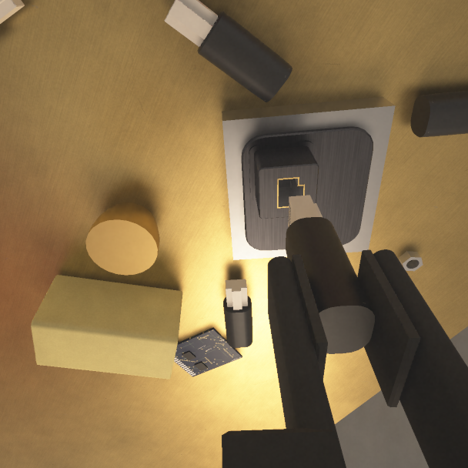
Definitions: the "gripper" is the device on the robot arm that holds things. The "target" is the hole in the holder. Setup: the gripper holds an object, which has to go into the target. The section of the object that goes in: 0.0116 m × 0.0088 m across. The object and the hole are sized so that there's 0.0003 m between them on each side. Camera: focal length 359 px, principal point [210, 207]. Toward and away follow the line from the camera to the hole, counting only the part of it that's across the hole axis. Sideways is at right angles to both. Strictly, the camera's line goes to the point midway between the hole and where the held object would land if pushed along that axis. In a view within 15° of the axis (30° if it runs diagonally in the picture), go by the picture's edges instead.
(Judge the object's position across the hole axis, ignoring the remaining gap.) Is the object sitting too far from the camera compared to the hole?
No
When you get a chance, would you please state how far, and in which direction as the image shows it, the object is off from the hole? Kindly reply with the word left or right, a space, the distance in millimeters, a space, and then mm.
right 2 mm
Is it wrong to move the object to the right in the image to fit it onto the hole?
Yes
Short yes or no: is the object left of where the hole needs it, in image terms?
No
